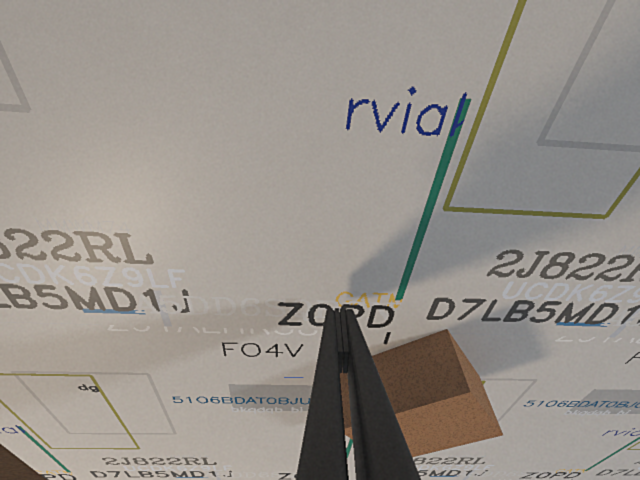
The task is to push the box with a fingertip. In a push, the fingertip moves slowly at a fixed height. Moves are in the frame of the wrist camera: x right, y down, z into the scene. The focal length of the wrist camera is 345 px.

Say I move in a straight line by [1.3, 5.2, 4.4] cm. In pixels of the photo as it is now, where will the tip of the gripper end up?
[357, 394]

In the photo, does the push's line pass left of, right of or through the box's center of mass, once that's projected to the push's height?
Left of it

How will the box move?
It slides, and turns counterclockwise by about 30° (seen from above).

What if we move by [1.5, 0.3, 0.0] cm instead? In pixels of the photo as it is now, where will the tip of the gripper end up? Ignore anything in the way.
[372, 324]
